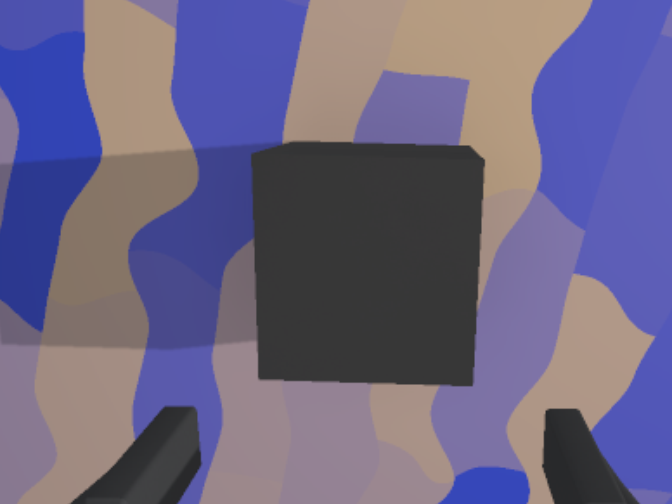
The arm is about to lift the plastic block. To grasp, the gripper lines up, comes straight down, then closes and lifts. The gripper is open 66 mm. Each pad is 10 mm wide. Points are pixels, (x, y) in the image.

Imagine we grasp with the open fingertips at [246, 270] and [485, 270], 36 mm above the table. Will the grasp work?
Yes.
